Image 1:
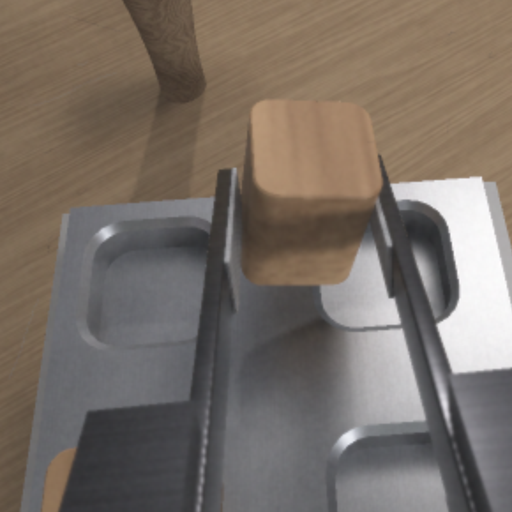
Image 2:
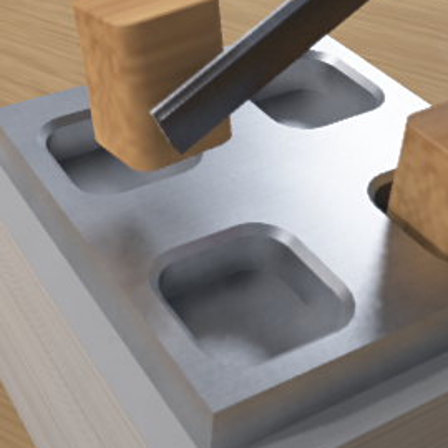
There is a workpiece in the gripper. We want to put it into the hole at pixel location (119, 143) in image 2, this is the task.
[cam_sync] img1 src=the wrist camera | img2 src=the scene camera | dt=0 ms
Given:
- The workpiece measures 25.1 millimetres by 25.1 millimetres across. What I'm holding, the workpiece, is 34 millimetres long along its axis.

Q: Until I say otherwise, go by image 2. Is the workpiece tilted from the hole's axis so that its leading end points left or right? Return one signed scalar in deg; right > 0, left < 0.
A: 8.1
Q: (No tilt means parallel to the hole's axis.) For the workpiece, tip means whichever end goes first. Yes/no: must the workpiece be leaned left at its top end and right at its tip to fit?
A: no
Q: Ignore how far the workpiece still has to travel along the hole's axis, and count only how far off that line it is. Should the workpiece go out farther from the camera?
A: Yes
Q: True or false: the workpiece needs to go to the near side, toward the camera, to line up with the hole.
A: False
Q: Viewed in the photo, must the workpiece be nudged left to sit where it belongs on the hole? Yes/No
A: Yes
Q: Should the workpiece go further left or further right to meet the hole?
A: left
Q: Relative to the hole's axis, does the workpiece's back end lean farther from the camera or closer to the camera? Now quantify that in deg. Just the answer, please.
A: farther, 7.9°
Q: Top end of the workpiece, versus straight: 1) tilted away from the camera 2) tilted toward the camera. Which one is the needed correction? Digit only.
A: 2
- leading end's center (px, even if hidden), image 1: [293, 239]
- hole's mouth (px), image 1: [382, 262]
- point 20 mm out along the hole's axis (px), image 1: [386, 221]
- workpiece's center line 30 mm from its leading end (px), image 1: [312, 157]
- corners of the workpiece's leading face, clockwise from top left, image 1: [240, 196], [338, 198], [350, 284], [243, 285]
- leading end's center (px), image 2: [162, 137]
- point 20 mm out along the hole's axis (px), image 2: [119, 75]
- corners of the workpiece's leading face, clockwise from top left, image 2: [91, 137], [180, 104], [238, 138], [142, 176]
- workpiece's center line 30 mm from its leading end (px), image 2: [145, 12]
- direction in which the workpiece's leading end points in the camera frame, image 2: [0.13, 0.89, 0.44]
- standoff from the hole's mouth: 14.9 mm
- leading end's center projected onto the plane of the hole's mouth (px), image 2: [161, 190]
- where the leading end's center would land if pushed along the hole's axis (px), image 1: [297, 268]
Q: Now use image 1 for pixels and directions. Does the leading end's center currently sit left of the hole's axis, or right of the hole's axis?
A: left
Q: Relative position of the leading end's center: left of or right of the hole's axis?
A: left
